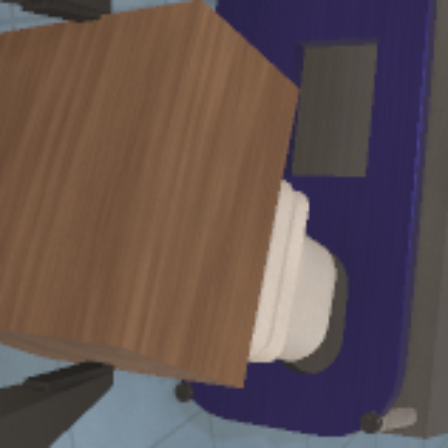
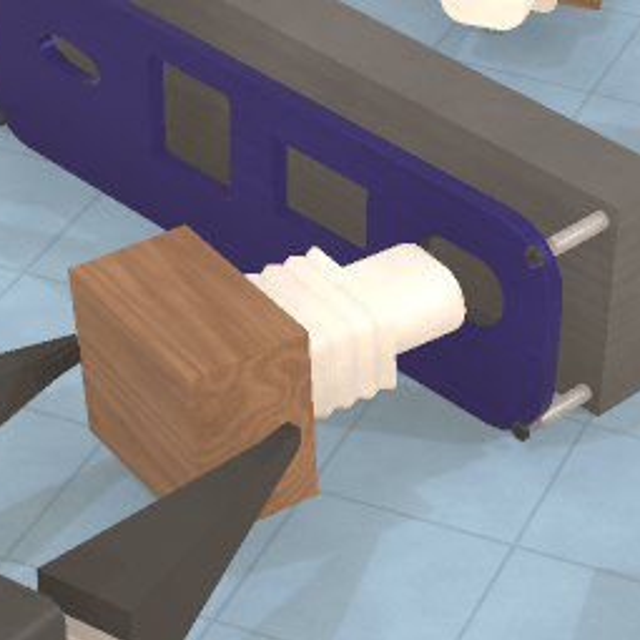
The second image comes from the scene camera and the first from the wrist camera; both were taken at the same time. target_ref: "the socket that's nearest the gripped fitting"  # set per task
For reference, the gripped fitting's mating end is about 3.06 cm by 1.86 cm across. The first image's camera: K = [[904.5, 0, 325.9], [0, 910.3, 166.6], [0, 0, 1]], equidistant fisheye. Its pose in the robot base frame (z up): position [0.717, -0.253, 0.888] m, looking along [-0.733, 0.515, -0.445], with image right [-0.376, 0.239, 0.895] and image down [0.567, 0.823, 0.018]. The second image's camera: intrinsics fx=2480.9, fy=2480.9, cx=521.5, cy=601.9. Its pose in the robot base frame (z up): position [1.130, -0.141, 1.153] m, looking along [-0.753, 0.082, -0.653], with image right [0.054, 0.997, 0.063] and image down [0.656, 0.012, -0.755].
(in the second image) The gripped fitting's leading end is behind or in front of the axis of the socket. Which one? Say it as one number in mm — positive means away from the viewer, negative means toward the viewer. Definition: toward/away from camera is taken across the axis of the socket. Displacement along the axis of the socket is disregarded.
0.3
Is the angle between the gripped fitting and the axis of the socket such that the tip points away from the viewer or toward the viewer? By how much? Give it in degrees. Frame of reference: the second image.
9.9° toward
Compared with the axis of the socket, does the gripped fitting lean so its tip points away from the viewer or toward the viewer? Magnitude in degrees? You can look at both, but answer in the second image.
9.9° toward
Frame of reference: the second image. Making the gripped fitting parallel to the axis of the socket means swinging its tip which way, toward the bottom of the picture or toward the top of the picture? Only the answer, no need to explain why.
up
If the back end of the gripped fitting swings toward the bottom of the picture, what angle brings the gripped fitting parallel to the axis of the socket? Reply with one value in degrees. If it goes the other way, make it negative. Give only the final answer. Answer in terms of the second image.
5.5
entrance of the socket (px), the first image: (308, 310)
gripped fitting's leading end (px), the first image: (300, 301)
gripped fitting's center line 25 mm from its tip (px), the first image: (247, 274)
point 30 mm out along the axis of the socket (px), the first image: (249, 304)
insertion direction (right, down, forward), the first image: [0.43, 0.19, 0.88]
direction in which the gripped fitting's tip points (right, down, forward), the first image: [0.45, 0.37, 0.81]
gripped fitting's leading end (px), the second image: (433, 284)
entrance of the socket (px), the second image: (458, 281)
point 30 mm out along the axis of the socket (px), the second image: (380, 324)
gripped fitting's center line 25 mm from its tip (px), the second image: (355, 316)
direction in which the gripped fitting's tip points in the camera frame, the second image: [0.80, -0.39, 0.45]
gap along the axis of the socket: 8.0 mm
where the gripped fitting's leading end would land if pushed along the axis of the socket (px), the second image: (453, 273)
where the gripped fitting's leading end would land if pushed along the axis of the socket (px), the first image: (314, 303)
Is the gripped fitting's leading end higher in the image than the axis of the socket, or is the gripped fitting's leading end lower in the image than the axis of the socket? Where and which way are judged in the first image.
higher
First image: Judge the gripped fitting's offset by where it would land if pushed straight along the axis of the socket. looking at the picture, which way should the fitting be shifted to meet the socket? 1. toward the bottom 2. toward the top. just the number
1
